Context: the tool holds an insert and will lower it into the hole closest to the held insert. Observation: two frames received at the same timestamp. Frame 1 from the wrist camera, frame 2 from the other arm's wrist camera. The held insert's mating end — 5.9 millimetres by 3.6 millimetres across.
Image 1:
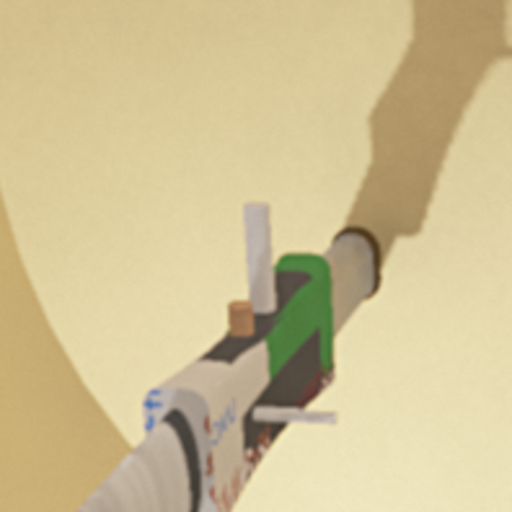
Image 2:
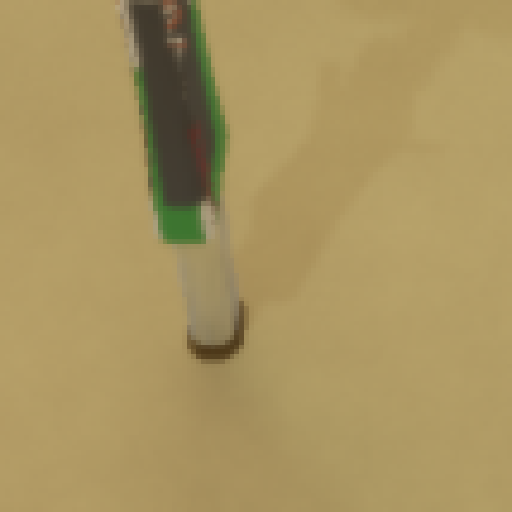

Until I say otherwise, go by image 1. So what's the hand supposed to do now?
It's lined up and straight, so guide it straight in.
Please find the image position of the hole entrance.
[356, 264]
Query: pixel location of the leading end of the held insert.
[353, 266]
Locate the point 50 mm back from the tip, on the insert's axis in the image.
[149, 507]
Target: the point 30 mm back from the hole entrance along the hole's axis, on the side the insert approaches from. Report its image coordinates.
[251, 388]
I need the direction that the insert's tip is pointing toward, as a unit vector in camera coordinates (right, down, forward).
[0.18, -0.40, 0.90]
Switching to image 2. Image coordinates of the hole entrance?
[216, 326]
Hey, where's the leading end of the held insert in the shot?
[215, 316]
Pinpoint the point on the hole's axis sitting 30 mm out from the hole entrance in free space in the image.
[165, 38]
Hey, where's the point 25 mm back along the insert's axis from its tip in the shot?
[173, 78]
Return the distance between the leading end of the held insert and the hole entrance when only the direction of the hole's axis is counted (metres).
0.0011 m
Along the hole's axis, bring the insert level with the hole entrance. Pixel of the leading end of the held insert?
[216, 325]
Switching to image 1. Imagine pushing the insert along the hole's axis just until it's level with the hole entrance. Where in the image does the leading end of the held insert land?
[356, 262]
